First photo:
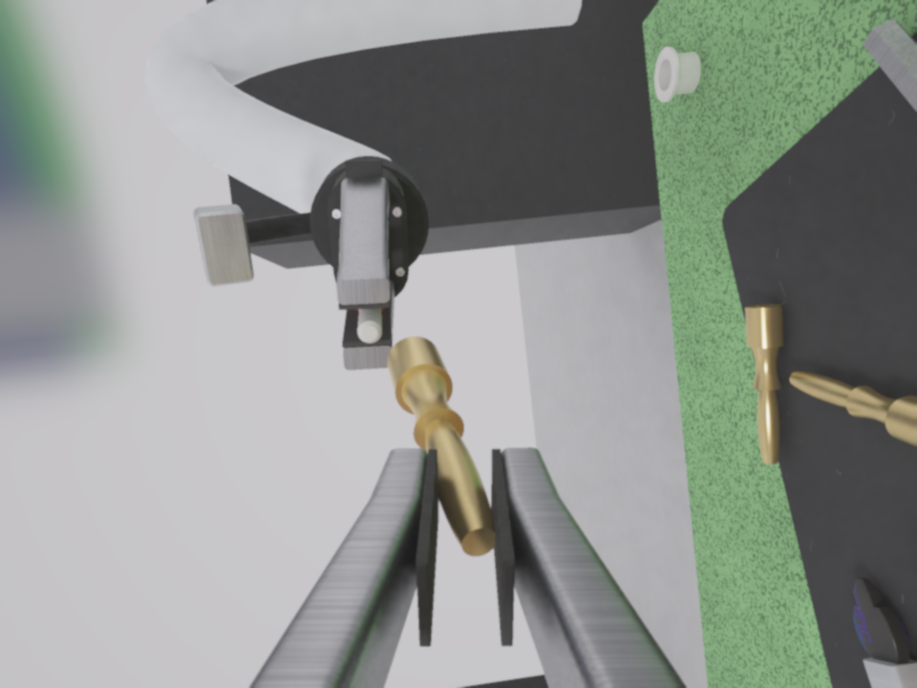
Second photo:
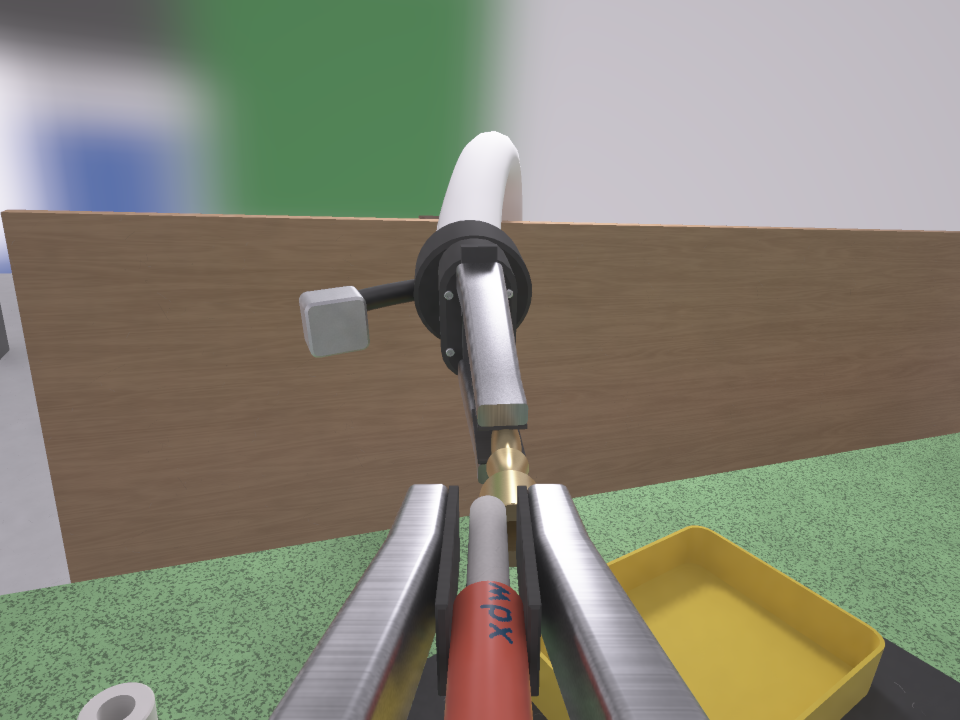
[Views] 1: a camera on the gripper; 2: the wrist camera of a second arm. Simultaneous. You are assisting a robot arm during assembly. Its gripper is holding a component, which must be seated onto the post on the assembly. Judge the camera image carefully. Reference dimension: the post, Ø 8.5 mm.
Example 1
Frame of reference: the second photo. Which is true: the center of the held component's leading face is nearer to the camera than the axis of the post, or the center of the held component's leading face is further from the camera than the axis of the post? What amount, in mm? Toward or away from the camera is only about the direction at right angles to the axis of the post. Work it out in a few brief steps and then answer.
The second photo: leading end at x=512, y=536, post at x=487, y=508
The first photo: leading end at x=413, y=360, post at x=369, y=333
Let g be the gap along the axis, d the offset away from the second photo's camera, and s the offset to the right in the second photo
s ≈ 5.9 mm
In the second photo it looks -7.0 mm out along the axis: 0.52 g - 0.85 d + 0.03 s = -7.0
In the first photo it looks 15.1 mm across the axis (right is positive): 1.0 d + 0.05 s = 15.1
Solving: g = 10.4 mm, d = 14.8 mm
Answer: 14.8 mm further
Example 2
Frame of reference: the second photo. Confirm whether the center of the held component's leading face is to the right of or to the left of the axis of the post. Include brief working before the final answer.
Leading end at x=512, y=536, post at x=487, y=508
Gap along the axis ≈ 10.4 mm
Pushed straight on, it lands at x=514, y=561
Its miss has a component of 24.7 px to the right
Scale that way ≈ 4.17 px/mm
Offset = 24.7 / 4.17 = 5.9 mm
Answer: Right
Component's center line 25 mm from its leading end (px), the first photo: x=426, y=394
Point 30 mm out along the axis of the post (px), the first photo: x=368, y=371
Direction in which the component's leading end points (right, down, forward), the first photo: [-0.22, -0.40, 0.89]
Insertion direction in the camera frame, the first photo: [-0.13, -0.40, 0.91]
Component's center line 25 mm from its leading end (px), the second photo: x=509, y=494
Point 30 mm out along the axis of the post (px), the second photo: x=487, y=451
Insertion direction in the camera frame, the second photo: [-0.01, 0.31, -0.95]
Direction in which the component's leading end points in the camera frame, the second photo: [-0.01, 0.21, -0.98]
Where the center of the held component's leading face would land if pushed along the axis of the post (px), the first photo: x=411, y=347
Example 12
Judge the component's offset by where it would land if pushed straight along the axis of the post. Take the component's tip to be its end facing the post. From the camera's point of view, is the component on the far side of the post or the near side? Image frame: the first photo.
The far side
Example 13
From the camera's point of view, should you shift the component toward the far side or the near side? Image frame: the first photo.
The near side
